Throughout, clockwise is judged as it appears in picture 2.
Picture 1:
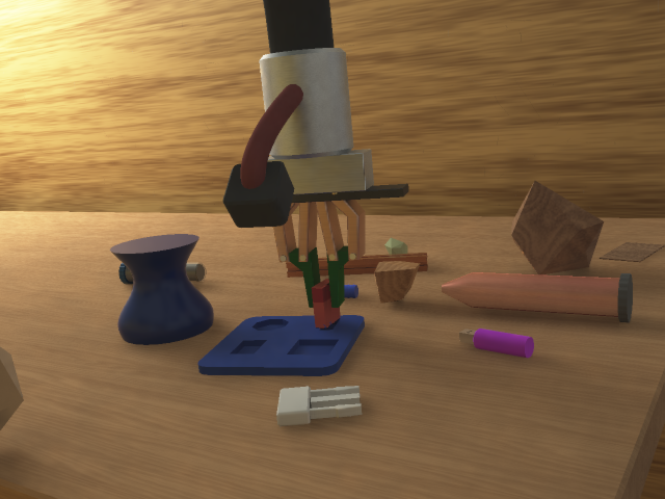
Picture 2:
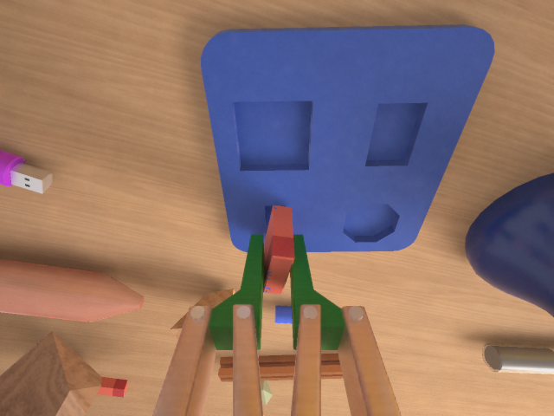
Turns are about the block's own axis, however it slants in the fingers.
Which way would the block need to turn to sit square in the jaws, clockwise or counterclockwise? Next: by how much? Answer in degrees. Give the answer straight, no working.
11 degrees counterclockwise
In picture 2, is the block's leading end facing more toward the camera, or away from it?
away
